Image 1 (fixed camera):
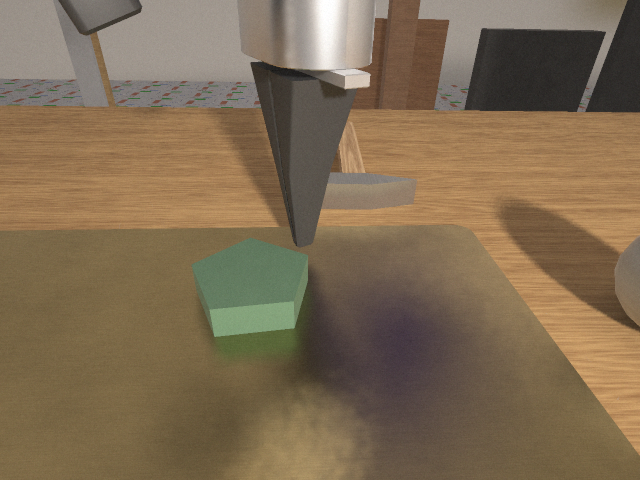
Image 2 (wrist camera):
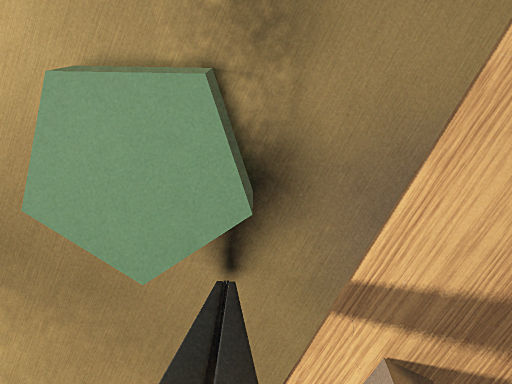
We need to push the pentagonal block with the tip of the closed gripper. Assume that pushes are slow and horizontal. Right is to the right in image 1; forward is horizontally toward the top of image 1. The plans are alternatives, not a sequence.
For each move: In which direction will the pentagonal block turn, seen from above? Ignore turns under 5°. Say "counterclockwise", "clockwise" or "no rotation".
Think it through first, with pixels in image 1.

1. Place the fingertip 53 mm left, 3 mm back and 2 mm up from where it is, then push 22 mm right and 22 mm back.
Center of mass: [252, 284]
Path: [227, 242] to [254, 260]
Looking along the push, its line passes 14 mm left of the center of mass.
Pushing on the left turns it clockwise.
Answer: clockwise

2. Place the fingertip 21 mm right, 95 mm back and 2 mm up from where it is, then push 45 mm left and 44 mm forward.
Center of mass: [252, 284]
Path: [337, 344] to [260, 287]
The line of the push goes through the center of mass.
That leaves almost no lever to turn it.
Answer: no rotation

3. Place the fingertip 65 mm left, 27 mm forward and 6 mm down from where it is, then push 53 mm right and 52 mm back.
Center of mass: [252, 284]
Path: [222, 230] to [284, 272]
Looking along the push, its line passes 27 mm left of the center of mass.
Pushing on the left turns it clockwise.
Answer: clockwise
